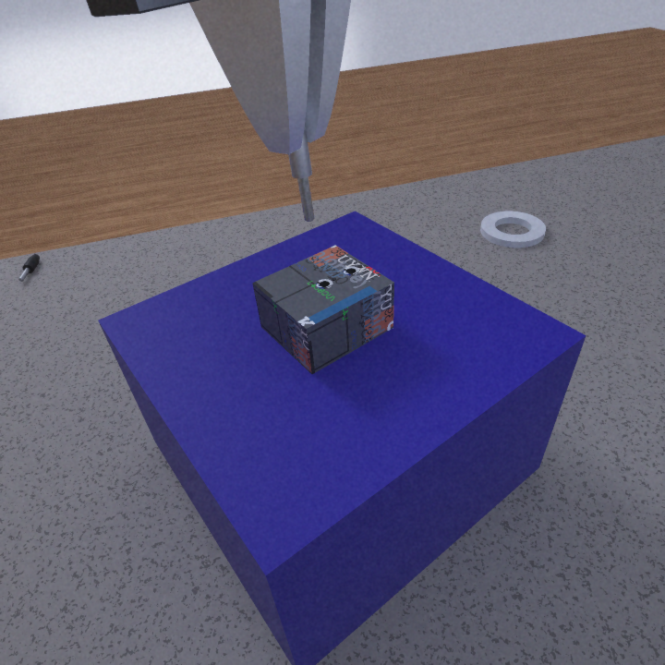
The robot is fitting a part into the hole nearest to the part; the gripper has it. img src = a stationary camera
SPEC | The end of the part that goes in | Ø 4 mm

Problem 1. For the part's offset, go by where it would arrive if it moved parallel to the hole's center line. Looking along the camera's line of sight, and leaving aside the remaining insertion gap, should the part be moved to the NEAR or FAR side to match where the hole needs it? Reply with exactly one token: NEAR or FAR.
FAR
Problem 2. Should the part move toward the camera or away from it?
away
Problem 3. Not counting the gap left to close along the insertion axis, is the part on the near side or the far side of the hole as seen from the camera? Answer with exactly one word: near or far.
near
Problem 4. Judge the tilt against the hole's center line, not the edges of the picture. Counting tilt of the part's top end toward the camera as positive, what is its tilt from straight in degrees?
-3°
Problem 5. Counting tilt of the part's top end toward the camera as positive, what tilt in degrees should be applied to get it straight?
3°
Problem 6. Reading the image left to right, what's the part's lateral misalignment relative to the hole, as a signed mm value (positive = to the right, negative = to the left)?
-3.5 mm
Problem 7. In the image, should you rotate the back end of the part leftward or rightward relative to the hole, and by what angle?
Rightward, 3°
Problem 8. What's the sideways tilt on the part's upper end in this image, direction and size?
Left, 3°
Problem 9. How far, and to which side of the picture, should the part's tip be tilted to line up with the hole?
3° to the left
